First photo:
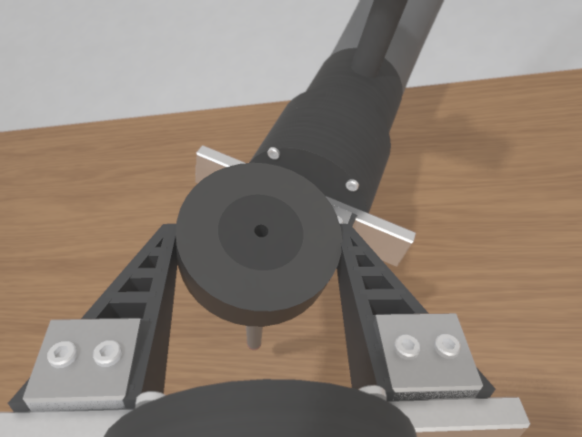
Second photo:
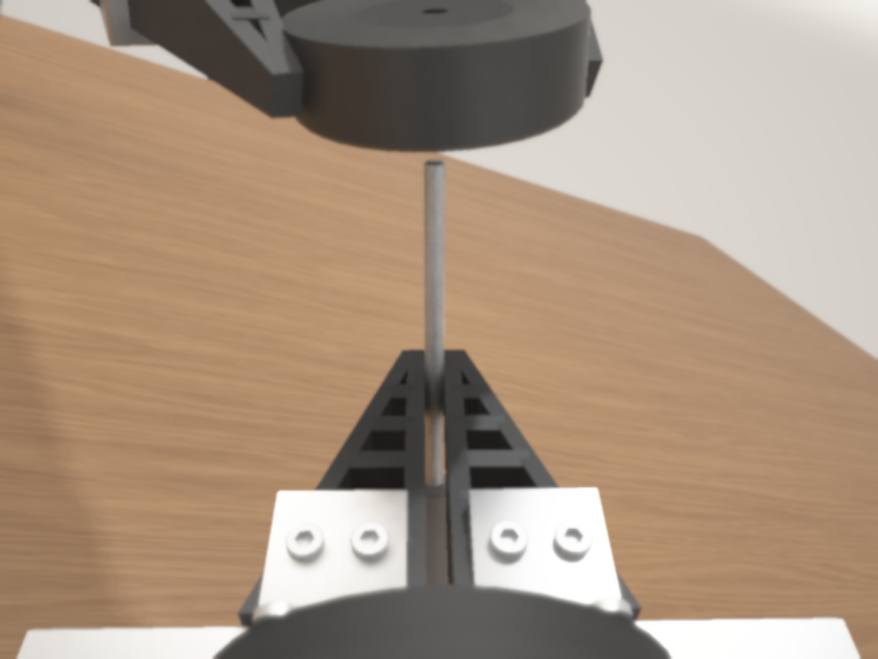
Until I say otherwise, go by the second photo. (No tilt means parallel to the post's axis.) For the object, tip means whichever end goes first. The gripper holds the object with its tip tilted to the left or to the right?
The tip is tilted to the right.

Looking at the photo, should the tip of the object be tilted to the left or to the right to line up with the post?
To the left.

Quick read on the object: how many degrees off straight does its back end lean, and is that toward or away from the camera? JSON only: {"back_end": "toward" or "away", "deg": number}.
{"back_end": "toward", "deg": 9}

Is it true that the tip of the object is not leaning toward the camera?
Yes

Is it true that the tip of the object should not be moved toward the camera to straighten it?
No

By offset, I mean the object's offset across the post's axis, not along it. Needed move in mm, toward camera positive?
-1.5 mm
